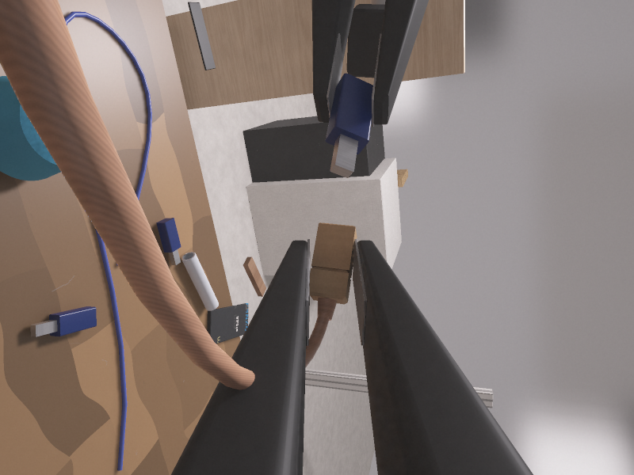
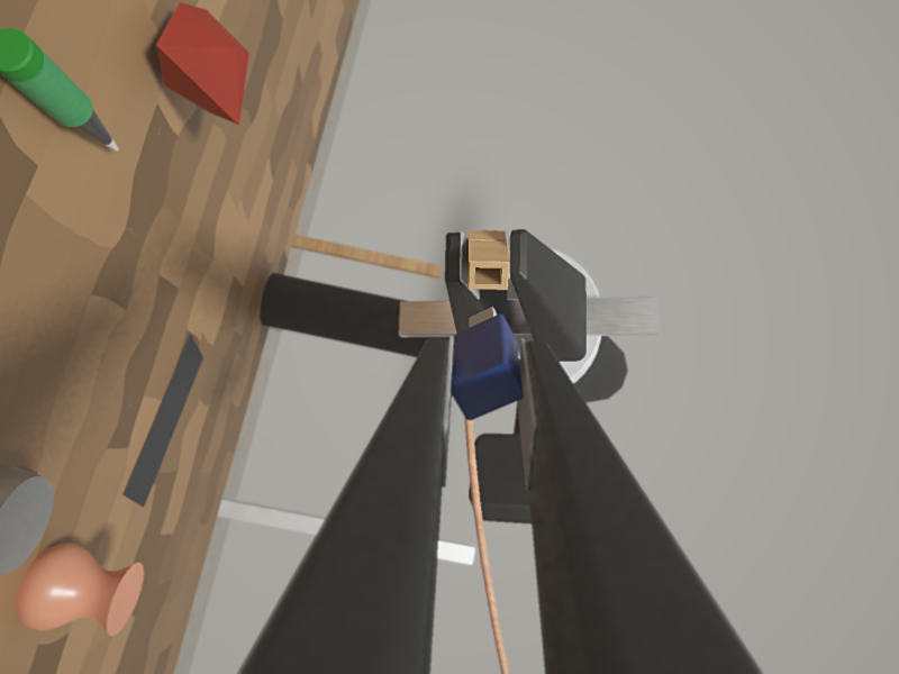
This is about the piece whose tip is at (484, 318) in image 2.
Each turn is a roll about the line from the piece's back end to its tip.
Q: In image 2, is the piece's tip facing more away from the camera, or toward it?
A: away
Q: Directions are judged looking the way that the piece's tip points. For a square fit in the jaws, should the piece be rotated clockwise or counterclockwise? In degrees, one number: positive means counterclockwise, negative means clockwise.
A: -29
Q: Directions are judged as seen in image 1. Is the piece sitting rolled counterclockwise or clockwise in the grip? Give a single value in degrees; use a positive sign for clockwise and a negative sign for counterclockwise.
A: 29
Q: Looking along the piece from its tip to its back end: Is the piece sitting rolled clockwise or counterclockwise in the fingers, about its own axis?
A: clockwise
